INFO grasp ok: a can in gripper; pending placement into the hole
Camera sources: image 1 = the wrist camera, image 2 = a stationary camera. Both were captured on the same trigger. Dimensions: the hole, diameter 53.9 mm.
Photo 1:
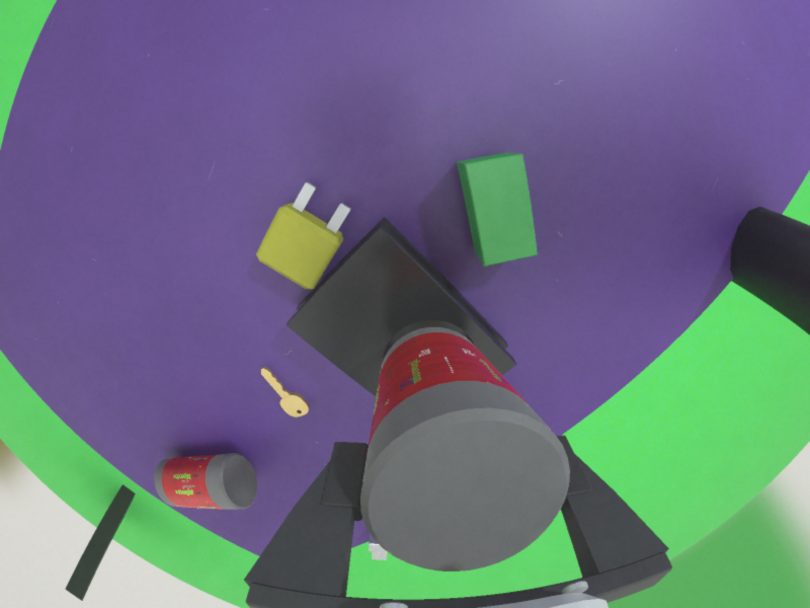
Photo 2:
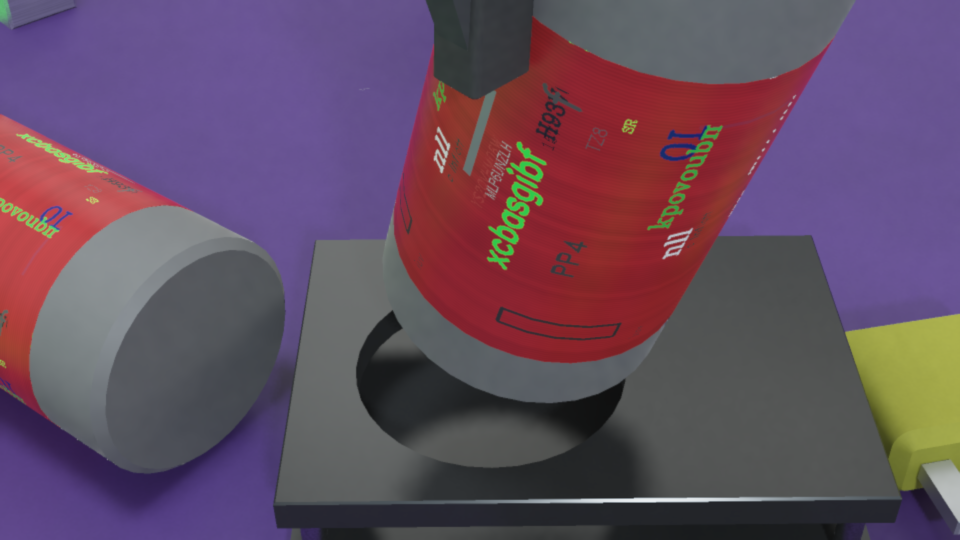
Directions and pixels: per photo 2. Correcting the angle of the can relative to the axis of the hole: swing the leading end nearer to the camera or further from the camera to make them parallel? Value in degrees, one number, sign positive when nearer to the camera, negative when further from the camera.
+14
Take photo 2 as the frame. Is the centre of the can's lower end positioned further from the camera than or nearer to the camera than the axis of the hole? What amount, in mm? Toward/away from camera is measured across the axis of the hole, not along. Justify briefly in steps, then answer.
Photo 2: leading end at (522, 284), hole at (490, 366)
Photo 1: leading end at (432, 377), hole at (430, 361)
Let g be the gap along the axis, d the offset away from photo 2's camera, and s the offset to the right in photo 2
s ≈ 6.0 mm
In photo 2 it looks 15.1 mm out along the axis: 0.72 g + 0.69 d - 0.01 s = 15.1
In photo 1 it looks 0.4 mm across the axis (right is positive): -0.81 d - 0.59 s = 0.4
Solving: g = 25.7 mm, d = -4.9 mm
So: 4.9 mm nearer
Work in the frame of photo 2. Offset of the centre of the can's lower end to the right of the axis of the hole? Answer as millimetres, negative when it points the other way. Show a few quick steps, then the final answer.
Leading end at (522, 284), hole at (490, 366)
Gap along the axis ≈ 25.5 mm
Pushed straight in, it lands at (520, 383)
Its miss has a component of 30.1 px to the right
Scale that way ≈ 5.04 px/mm
Offset = 30.1 / 5.04 = 6.0 mm
So: +6.0
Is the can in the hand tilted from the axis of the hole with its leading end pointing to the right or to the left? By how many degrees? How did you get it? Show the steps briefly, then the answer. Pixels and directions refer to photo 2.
Leading end at (522, 284)
50 mm back along its center line: (598, 96)
If it were straight, that would be at (526, 42)
The difference has a component of 70.5 px to the right
At about 6.42 px/mm, that's 70.5 / 6.42 = 11.0 mm
Its rear end leans asin(11.0 / 50) = 13° that way, so its leading end points to the left
So: 13 degrees left
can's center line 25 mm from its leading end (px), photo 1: (438, 396)
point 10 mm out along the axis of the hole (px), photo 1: (431, 371)
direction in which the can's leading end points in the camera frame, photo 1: [-0.02, -0.11, 0.99]
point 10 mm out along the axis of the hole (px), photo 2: (490, 329)
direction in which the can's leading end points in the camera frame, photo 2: [-0.21, 0.58, 0.79]
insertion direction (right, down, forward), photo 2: [0.01, 0.77, 0.63]
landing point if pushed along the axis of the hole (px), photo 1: (429, 350)
